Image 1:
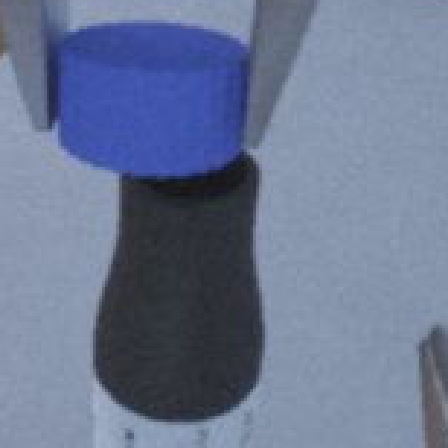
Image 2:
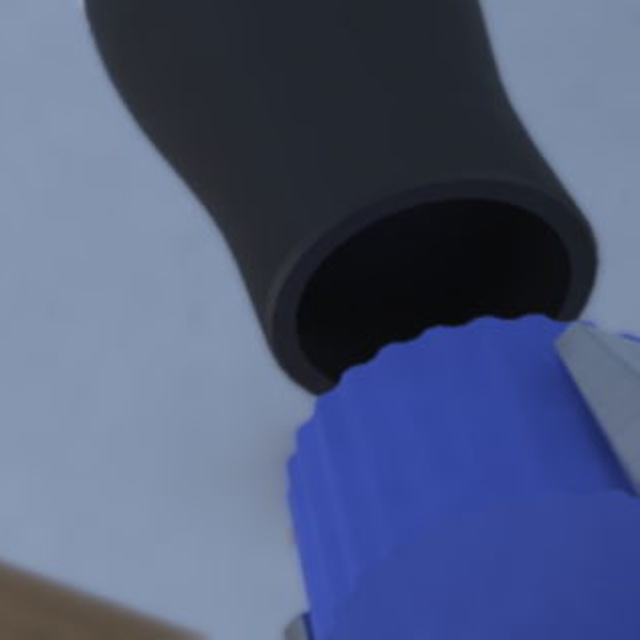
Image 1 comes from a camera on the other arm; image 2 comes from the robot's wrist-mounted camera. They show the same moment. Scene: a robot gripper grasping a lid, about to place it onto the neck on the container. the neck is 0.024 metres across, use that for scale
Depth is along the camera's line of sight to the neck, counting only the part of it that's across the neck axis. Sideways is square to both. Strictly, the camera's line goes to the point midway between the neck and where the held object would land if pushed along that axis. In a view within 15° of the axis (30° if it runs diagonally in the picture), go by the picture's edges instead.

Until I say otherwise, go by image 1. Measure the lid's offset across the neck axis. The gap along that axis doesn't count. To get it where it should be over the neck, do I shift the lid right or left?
right
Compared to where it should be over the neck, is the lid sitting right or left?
left
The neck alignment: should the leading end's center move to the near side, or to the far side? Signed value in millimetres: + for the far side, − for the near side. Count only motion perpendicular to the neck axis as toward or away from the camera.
5.9
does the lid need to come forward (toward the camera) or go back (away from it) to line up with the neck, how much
back, 5.9 mm
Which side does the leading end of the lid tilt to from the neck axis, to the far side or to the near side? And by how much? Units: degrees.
9 degrees to the near side
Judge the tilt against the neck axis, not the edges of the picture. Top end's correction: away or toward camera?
toward
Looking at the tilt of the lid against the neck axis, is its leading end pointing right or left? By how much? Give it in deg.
1 degree left
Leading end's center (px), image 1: (150, 138)
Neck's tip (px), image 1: (190, 166)
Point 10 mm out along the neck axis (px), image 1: (193, 114)
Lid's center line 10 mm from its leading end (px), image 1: (152, 77)
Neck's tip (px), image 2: (432, 302)
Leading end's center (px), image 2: (498, 473)
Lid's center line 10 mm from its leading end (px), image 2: (539, 588)
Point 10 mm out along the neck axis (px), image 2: (487, 407)
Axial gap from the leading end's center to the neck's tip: 8.7 mm
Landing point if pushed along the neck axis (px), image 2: (451, 382)
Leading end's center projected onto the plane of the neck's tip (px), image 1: (148, 184)
